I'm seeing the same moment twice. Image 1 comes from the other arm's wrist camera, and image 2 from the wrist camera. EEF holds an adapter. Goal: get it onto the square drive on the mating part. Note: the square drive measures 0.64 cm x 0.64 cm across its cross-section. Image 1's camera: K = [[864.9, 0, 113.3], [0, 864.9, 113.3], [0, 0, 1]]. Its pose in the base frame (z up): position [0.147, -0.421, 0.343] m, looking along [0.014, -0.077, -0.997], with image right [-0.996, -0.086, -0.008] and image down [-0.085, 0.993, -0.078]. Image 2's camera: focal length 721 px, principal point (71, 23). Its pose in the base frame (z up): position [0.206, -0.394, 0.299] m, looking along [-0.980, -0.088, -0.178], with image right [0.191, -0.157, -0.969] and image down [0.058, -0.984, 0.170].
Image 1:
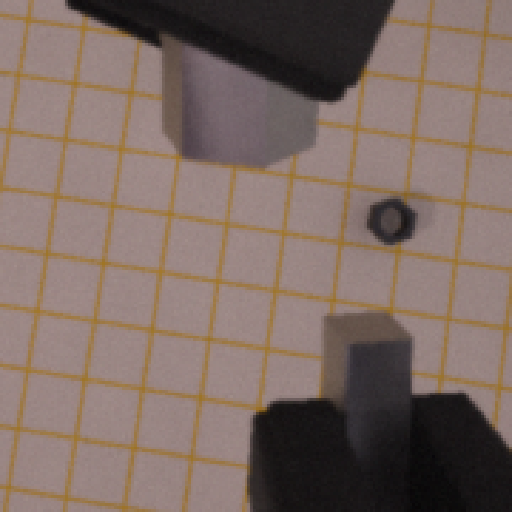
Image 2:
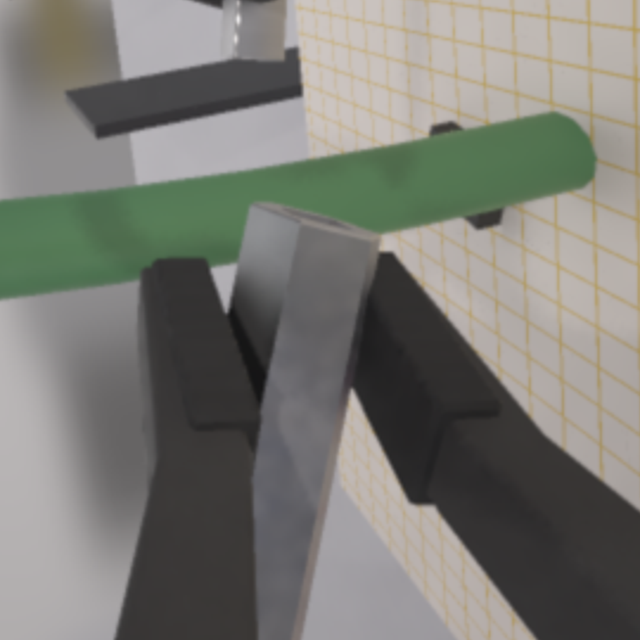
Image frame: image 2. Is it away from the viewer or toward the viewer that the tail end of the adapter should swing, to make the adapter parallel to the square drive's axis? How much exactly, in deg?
Away, 4°
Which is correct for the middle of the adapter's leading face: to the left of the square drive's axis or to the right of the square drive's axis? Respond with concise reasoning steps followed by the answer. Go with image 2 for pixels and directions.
Leading end at (316, 218), square drive at (250, 58)
Gap along the axis ≈ 17.0 mm
Pushed straight on, it lands at (324, 60)
Its miss has a component of 73.3 px to the right
Scale that way ≈ 8.95 px/mm
Offset = 73.3 / 8.95 = 8.2 mm
Final answer: Right
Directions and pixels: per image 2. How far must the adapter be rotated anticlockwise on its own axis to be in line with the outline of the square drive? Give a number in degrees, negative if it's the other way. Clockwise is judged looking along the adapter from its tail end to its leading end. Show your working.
Across its leading end, its midline runs from (255, 203) to (377, 233)
Matched to the square drive, that would run from (256, 204) to (375, 232)
So it's rolled about 5° anticlockwise
Final answer: -5
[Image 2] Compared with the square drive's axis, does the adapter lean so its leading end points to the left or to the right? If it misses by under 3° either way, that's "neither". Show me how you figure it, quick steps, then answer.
Leading end at (316, 218)
20 mm back along its center line: (277, 406)
If it were straight, that would be at (306, 409)
The difference has a component of 30.0 px to the left
At about 10.09 px/mm, that's 30.0 / 10.09 = 3.0 mm
Its tail end leans asin(3.0 / 20) = 9° that way, so its leading end points to the right
Final answer: Right
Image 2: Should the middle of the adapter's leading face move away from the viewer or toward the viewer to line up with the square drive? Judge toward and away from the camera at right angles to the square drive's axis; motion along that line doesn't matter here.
Away
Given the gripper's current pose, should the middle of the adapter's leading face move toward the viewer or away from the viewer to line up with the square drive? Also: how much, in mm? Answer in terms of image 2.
Away, 8.8 mm
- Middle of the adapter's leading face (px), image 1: (236, 140)
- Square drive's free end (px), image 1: (367, 326)
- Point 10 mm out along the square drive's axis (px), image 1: (370, 222)
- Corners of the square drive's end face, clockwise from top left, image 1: (321, 315), (386, 310), (416, 339), (346, 344)
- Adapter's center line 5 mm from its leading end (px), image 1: (238, 88)
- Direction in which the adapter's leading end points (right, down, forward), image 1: [0.02, 0.94, 0.34]
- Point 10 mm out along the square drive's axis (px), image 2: (246, 139)
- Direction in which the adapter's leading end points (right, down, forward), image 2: [0.24, -0.97, 0.09]
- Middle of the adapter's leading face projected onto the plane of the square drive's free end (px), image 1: (236, 314)
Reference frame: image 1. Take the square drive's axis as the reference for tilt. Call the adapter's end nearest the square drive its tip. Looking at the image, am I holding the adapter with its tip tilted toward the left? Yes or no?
Yes
